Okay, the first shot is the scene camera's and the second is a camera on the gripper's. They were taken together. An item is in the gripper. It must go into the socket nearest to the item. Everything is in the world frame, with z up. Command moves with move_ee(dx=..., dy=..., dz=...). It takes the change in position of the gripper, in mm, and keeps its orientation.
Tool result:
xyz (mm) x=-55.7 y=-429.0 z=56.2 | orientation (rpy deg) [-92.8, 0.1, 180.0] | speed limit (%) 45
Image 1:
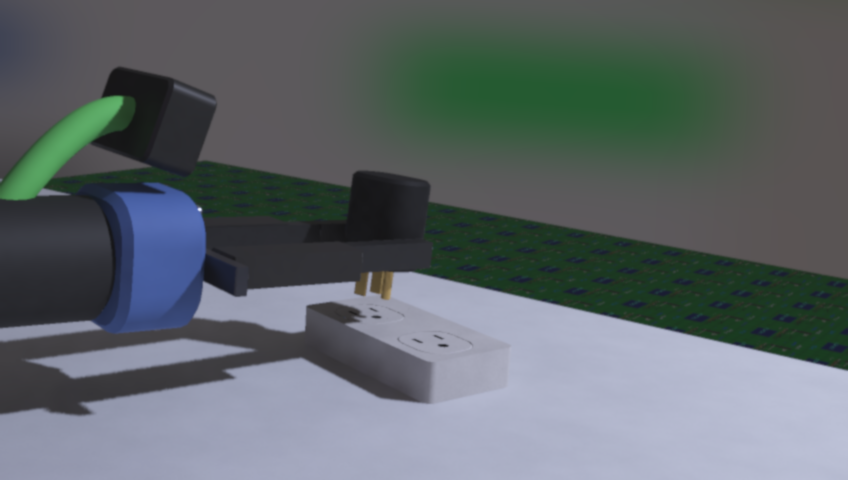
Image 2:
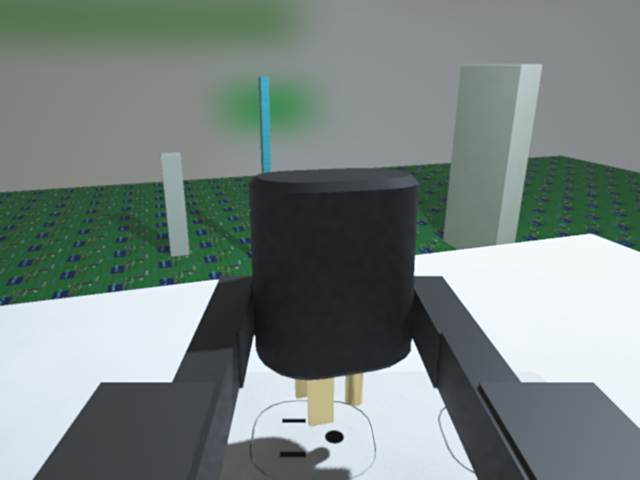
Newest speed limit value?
45%
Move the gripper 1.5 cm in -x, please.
move_ee(dx=-15.0, dy=0.0, dz=0.0)
